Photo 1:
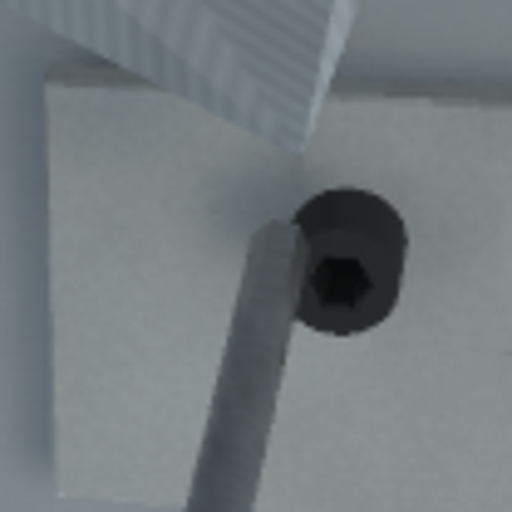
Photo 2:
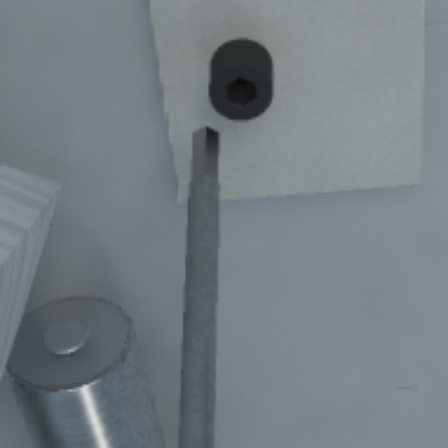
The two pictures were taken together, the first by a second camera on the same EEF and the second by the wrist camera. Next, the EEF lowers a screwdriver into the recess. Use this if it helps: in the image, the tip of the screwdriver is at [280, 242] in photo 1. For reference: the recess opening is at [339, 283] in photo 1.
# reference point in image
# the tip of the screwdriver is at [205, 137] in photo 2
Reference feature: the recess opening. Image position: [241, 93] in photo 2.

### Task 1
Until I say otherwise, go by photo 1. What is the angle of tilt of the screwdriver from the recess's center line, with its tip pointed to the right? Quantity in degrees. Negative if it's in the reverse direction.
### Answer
+0.1
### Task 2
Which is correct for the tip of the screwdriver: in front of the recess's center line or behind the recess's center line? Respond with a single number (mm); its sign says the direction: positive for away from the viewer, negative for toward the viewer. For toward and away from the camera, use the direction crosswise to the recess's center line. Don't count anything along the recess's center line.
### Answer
-4.4
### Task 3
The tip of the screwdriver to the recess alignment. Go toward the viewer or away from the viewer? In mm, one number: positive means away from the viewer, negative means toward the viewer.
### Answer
+4.4
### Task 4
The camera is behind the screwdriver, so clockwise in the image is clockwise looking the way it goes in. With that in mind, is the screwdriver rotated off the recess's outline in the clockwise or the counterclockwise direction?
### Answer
It's rotated off in the clockwise direction.
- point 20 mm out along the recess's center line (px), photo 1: [307, 443]
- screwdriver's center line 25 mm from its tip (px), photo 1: [233, 448]
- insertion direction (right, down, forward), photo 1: [0.19, -0.67, 0.71]
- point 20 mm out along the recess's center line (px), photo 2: [239, 191]
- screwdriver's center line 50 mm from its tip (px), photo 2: [197, 415]
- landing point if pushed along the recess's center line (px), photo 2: [206, 121]
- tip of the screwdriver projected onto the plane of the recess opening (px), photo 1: [286, 216]
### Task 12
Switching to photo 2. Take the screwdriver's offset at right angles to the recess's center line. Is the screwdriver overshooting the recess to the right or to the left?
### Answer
left
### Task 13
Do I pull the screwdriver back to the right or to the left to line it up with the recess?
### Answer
right
